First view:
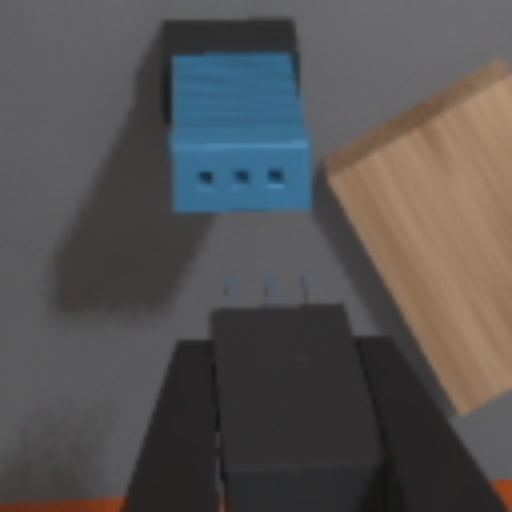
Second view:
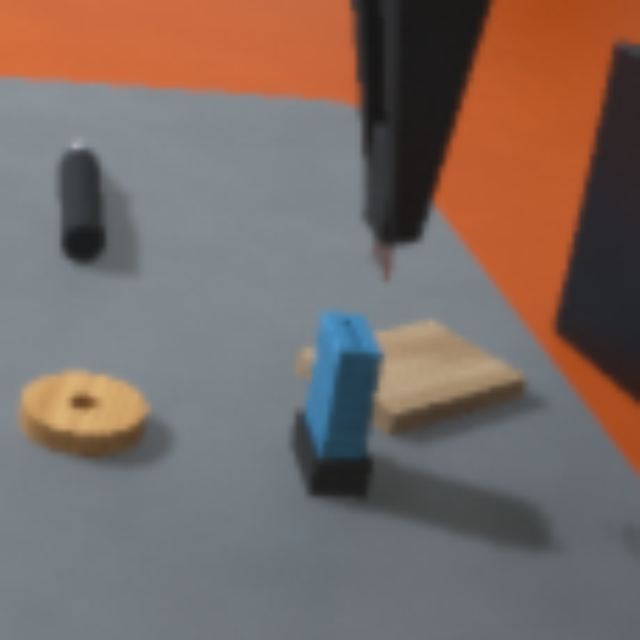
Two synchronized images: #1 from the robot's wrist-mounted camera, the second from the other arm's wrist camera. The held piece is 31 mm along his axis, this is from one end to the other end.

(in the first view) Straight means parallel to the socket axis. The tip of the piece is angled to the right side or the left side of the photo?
It is angled to the left side.
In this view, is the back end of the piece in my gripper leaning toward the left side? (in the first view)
No
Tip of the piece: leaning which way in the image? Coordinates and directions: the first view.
Left
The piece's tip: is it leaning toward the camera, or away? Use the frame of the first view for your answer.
away
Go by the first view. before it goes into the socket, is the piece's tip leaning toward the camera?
no
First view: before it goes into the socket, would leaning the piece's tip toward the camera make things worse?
no
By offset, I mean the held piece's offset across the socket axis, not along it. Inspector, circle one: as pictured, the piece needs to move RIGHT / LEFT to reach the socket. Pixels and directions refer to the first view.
Left
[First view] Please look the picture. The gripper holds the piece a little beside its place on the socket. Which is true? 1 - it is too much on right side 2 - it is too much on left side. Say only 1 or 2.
1
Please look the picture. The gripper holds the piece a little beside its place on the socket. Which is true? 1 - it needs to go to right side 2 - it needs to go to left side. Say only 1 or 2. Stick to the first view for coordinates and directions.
2
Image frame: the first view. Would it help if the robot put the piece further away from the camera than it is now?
No
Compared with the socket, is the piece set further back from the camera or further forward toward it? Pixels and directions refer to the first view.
Further back
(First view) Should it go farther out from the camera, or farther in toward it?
Farther in toward the camera, 4.8 mm.
